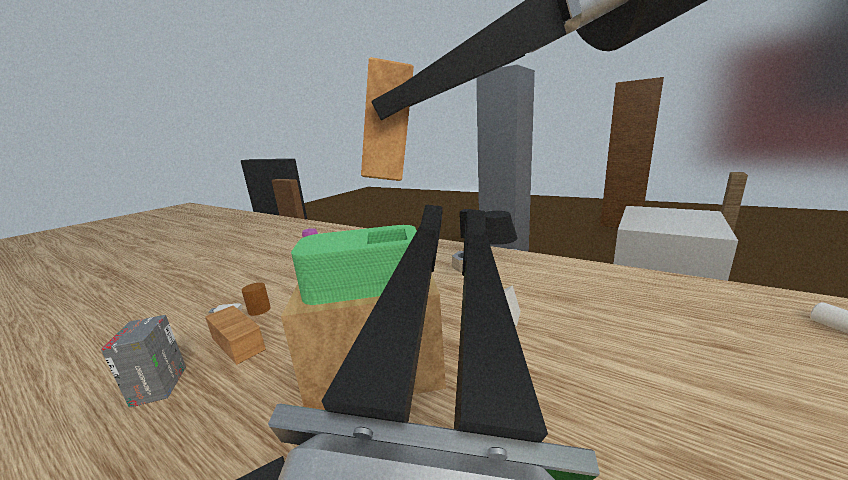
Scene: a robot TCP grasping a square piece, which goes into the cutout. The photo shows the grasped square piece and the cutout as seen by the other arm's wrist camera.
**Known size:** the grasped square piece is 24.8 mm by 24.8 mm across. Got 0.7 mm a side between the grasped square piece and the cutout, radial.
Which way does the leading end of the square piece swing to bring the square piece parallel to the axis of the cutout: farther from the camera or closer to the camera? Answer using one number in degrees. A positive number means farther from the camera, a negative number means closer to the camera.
1
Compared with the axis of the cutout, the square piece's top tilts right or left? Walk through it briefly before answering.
Leading end at (381, 176)
50 mm back along its center line: (388, 92)
If it were straight, that would be at (371, 91)
The difference has a component of 16.9 px right
At about 1.7 px/mm, that's 16.9 / 1.7 = 9.9 mm
Its top leans asin(9.9 / 50) = 11° that way, so its leading end points left
Answer: Right
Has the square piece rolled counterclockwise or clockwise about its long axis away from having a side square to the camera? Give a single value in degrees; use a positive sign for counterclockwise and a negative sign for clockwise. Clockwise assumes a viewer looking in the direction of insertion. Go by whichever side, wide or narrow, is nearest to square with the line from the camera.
1
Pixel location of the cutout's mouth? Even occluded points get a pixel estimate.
(386, 235)
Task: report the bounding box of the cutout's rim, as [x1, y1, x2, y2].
[367, 228, 407, 244]
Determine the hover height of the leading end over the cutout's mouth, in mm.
39.7 mm
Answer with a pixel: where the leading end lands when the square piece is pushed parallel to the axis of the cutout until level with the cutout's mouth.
(388, 235)
